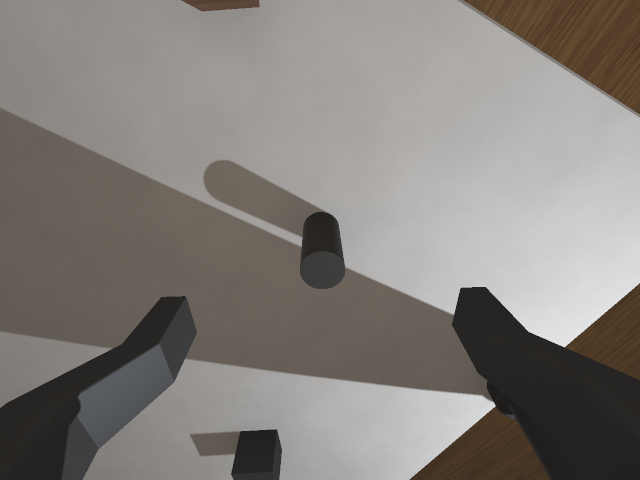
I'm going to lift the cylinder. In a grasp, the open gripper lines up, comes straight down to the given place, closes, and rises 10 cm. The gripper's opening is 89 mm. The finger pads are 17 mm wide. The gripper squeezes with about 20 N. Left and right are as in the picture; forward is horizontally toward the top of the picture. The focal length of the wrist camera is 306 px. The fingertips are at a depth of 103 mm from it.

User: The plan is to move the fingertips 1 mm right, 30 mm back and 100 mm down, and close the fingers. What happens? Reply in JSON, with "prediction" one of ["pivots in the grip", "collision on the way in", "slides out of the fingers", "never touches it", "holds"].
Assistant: {"prediction": "holds"}

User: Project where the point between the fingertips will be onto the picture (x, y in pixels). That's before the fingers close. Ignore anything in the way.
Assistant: (321, 243)
